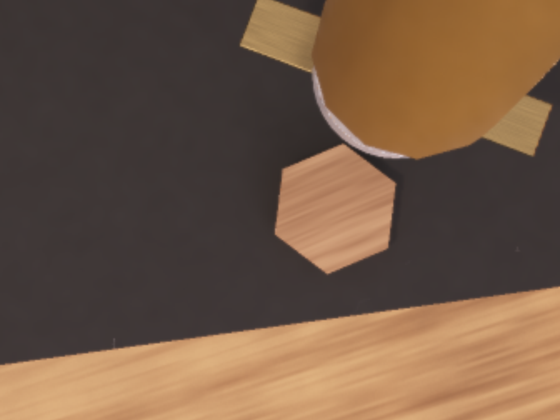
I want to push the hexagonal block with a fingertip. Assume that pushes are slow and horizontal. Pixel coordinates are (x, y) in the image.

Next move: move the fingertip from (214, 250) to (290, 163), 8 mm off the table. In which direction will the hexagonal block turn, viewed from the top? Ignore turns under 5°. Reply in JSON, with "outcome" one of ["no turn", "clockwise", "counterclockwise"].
{"outcome": "clockwise"}
